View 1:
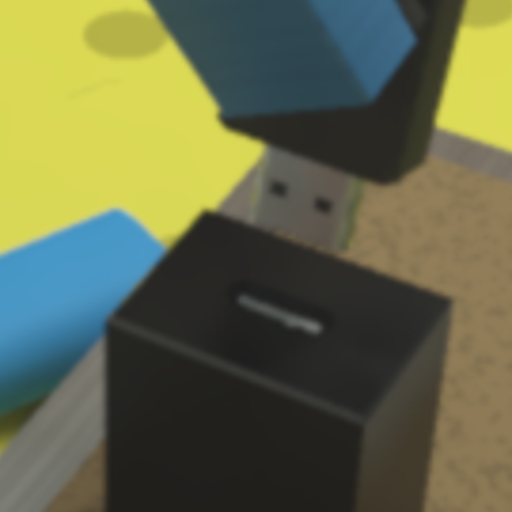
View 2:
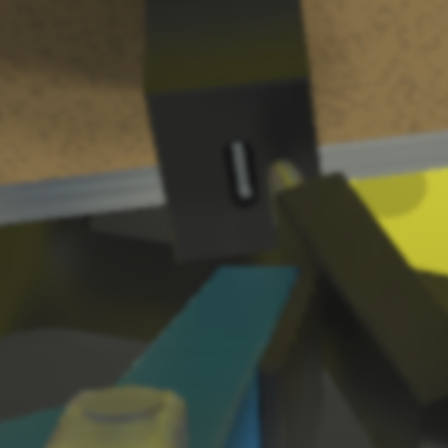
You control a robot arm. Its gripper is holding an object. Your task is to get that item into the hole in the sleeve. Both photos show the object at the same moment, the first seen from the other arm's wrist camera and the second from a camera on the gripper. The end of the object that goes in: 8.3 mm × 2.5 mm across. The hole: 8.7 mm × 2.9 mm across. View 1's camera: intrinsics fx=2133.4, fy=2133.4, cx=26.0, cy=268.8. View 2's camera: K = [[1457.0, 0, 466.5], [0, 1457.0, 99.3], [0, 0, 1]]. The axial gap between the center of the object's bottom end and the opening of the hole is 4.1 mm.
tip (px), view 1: (298, 233)
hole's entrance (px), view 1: (279, 306)
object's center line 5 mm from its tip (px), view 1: (313, 172)
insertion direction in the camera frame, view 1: [0.03, 0.75, 0.66]
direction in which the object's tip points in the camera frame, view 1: [-0.16, 0.90, 0.41]
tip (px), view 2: (281, 193)
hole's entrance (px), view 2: (241, 175)
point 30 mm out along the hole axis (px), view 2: (256, 413)
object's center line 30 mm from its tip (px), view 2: (427, 408)
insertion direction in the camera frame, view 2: [-0.16, -0.60, 0.79]
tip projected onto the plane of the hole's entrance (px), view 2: (279, 165)
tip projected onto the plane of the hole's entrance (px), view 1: (295, 275)

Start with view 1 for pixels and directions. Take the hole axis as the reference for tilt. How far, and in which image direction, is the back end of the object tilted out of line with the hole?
8° to the right

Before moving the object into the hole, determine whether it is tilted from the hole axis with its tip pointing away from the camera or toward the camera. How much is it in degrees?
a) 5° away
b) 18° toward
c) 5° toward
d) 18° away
b

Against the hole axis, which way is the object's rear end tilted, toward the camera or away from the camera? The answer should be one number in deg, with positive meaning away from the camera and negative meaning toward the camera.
18

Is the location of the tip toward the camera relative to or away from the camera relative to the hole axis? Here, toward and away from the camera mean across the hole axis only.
away

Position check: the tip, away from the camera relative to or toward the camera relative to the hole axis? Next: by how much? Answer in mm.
away, 3.6 mm
